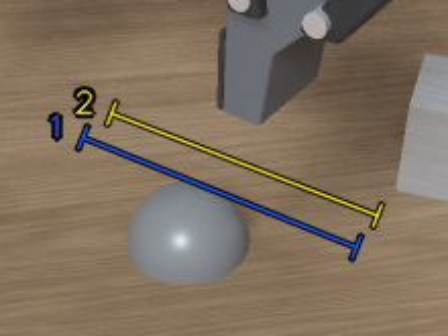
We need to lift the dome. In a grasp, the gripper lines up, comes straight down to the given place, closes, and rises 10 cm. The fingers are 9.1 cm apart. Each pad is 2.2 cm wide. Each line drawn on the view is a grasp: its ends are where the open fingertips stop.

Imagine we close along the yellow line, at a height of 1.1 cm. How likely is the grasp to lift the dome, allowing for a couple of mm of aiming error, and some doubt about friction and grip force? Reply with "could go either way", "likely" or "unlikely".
unlikely
